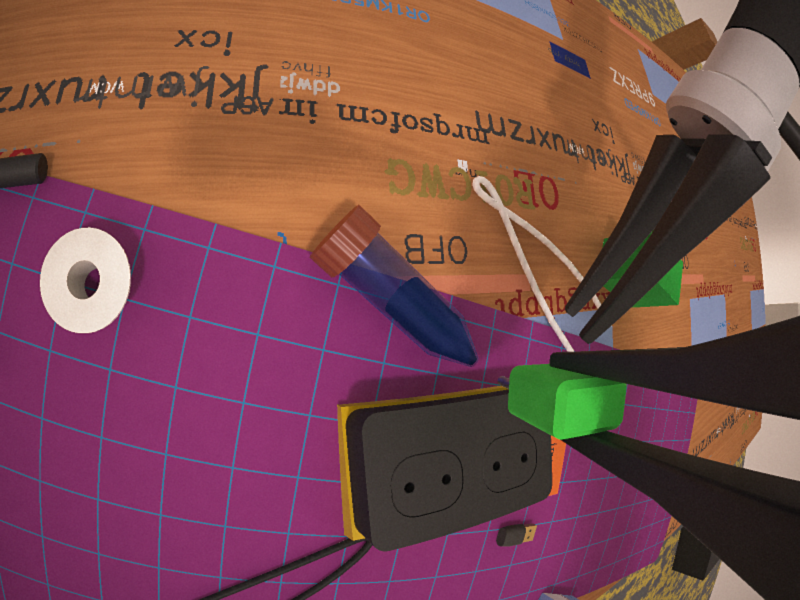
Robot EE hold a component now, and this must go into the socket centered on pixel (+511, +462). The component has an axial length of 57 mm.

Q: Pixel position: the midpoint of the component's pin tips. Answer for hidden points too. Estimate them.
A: [518, 379]
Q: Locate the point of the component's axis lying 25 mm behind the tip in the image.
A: [548, 390]
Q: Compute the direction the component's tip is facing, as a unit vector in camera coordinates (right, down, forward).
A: [-0.22, 0.00, 0.98]
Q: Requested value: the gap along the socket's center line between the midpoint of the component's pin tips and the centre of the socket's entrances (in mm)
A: 14
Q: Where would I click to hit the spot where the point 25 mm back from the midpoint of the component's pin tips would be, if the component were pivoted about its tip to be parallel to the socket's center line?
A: [558, 377]
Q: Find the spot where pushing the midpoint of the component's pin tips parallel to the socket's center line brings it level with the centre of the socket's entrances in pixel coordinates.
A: [500, 379]
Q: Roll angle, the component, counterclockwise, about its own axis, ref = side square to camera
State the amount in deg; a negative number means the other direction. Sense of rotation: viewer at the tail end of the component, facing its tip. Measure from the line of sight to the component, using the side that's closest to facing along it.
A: 21
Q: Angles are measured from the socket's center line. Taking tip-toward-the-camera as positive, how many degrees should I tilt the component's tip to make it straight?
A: 11 degrees
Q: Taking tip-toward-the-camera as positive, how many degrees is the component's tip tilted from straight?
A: -11 degrees
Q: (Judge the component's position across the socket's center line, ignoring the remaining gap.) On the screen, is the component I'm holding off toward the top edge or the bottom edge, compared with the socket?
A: top
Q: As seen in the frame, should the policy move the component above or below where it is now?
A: Below
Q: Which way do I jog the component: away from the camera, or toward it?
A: away
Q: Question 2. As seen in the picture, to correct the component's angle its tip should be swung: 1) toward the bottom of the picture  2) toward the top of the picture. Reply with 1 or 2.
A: 1
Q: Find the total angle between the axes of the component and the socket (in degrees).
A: 17
